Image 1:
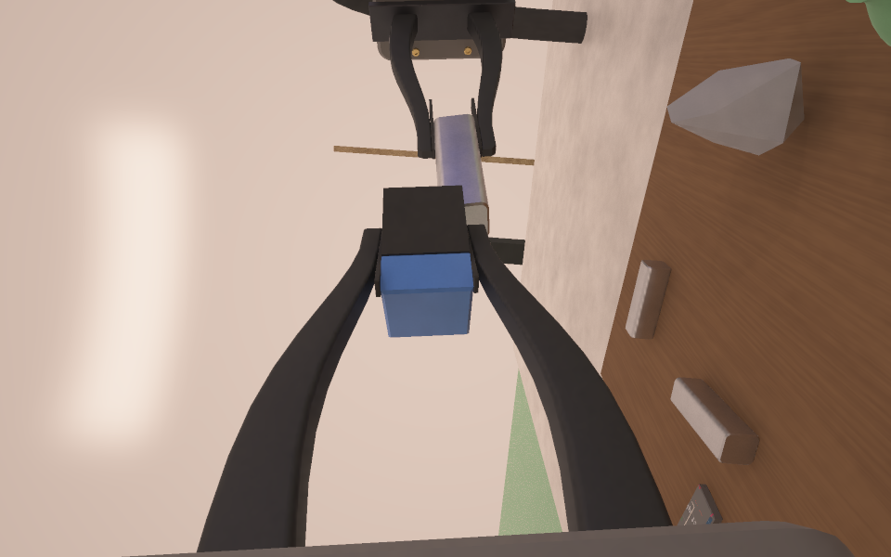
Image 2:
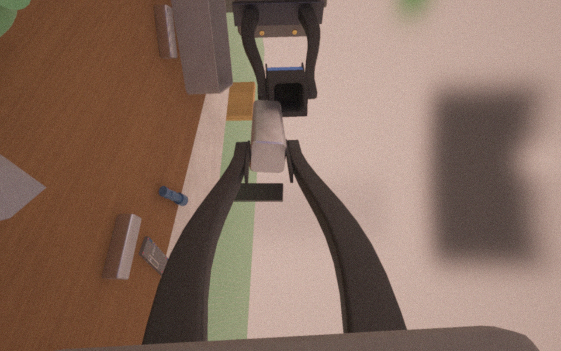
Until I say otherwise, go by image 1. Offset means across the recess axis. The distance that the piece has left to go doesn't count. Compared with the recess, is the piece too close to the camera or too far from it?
Too far
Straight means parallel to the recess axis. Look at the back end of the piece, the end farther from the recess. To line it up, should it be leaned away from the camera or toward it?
Toward it
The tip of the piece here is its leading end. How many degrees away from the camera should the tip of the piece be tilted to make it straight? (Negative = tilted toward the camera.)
4.0°
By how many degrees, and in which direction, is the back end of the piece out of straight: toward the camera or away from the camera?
4.0°, away from the camera
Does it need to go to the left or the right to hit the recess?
left
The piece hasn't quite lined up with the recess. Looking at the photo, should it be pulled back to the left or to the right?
It should be pulled back to the left.
